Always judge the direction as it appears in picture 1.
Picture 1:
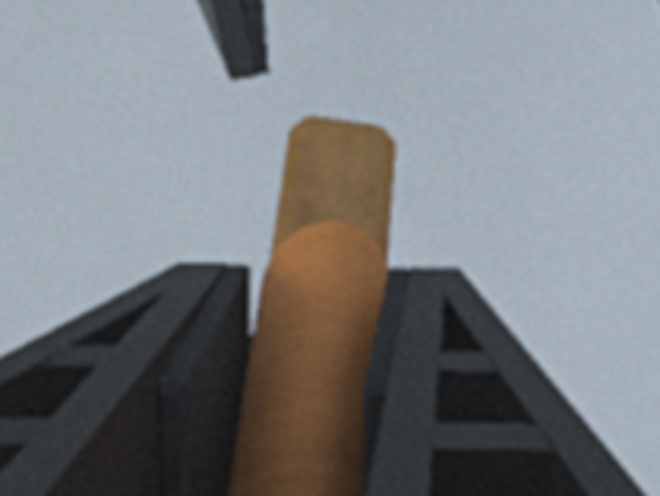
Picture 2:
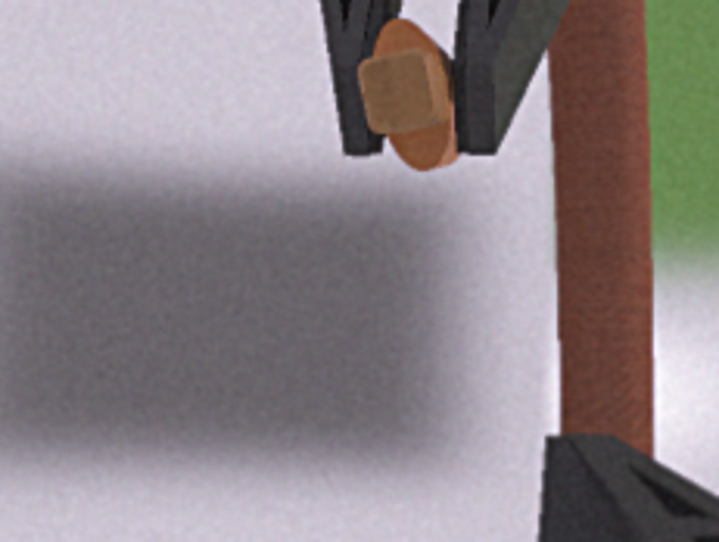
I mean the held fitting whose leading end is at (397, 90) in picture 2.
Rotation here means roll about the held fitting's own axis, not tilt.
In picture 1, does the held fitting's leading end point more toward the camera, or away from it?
Away
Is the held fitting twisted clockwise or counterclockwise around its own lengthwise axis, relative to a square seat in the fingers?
Clockwise
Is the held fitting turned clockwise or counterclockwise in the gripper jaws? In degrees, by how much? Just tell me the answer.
Clockwise, 11.1°
